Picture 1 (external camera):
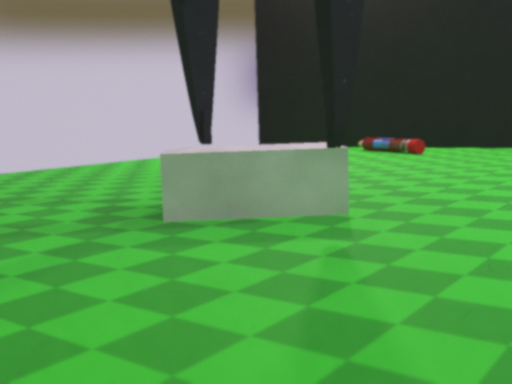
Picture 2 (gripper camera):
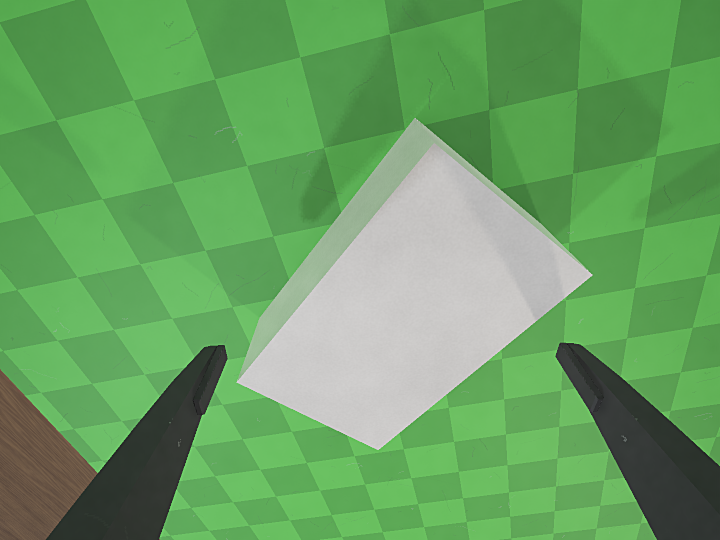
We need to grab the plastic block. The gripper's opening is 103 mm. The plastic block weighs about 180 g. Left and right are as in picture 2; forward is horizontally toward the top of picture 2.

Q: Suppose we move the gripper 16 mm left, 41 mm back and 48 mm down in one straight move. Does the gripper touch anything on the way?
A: Yes.
